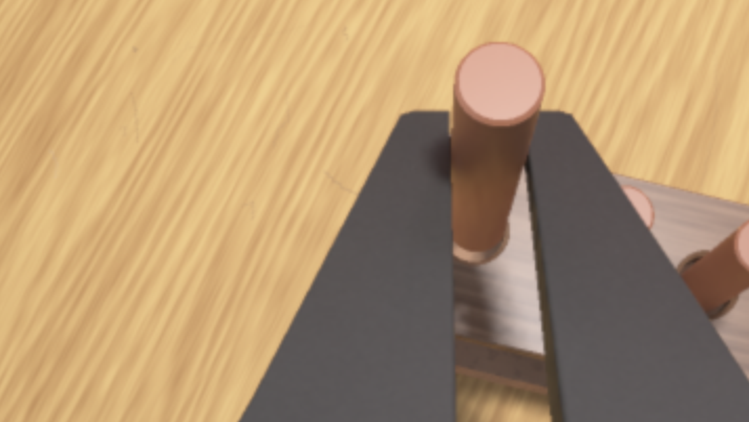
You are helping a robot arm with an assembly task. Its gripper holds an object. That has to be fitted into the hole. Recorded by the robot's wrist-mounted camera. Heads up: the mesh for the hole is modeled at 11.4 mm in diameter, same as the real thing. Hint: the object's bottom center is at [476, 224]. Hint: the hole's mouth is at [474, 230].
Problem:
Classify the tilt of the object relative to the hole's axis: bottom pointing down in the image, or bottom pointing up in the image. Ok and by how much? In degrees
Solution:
0°

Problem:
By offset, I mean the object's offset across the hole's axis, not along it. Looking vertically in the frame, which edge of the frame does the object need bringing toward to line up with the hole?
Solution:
The top edge

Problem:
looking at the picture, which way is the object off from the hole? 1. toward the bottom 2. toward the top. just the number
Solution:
1
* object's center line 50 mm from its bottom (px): [495, 107]
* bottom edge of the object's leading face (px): [476, 249]
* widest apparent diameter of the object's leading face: 52 px
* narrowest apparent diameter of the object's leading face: 50 px
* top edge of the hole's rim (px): [473, 200]
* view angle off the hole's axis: 14°
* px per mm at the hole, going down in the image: 5.3
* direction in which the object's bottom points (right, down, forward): [0.00, 0.40, 0.92]

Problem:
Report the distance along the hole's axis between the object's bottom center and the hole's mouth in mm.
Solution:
Hard to tell from nearly end-on: probably 19 to 38 mm. A side view would help.
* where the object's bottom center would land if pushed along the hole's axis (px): [470, 257]
